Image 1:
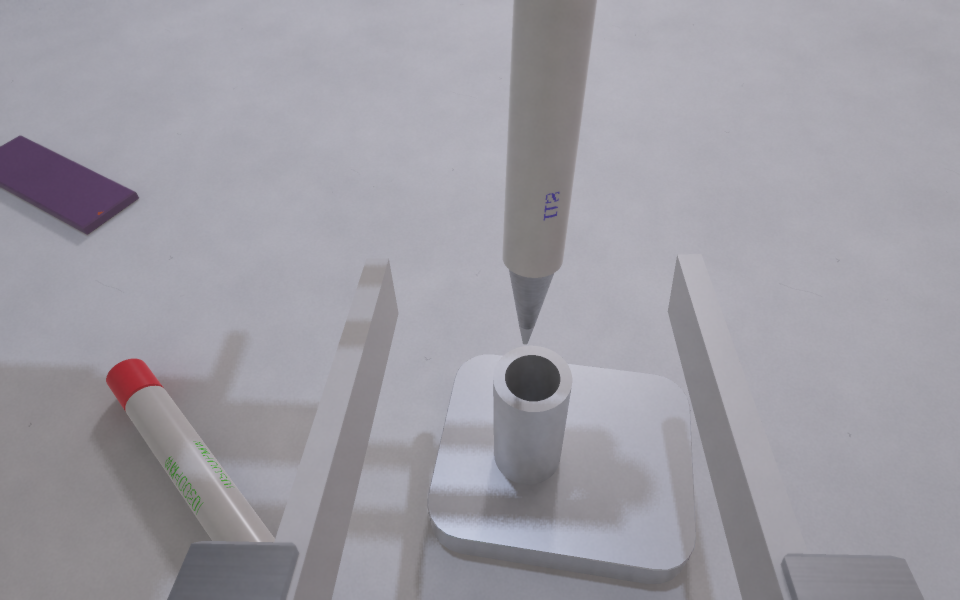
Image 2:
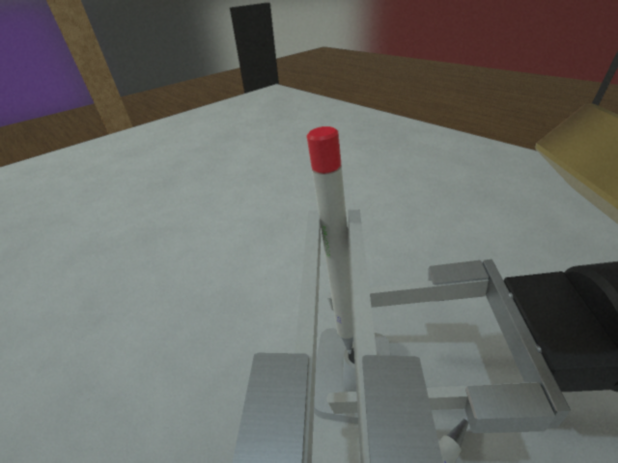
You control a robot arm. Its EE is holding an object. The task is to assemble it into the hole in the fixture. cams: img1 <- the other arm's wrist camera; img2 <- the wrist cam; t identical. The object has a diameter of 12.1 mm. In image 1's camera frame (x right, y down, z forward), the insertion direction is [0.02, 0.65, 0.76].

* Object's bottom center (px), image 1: (525, 342)
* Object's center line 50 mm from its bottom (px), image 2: (343, 303)
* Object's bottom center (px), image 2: (349, 353)

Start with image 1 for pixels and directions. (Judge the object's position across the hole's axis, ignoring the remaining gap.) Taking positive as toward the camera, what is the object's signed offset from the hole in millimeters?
-5.2 mm

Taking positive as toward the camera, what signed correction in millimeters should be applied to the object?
+5.2 mm
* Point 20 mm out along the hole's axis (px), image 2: (358, 338)
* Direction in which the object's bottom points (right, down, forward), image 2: [0.15, 0.79, 0.60]
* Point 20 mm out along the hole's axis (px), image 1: (536, 323)
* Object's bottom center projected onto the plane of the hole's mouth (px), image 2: (349, 358)
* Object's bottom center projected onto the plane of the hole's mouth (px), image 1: (524, 358)

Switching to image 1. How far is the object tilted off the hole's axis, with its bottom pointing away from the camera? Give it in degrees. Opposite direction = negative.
-5
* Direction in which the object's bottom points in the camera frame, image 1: [-0.01, 0.71, 0.70]

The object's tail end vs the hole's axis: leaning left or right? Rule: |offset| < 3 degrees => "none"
none
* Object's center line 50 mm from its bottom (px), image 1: (542, 148)
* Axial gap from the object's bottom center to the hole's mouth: 6.1 mm

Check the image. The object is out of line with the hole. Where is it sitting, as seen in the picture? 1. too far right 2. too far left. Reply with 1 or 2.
2
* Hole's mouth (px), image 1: (532, 377)
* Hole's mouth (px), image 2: (357, 355)
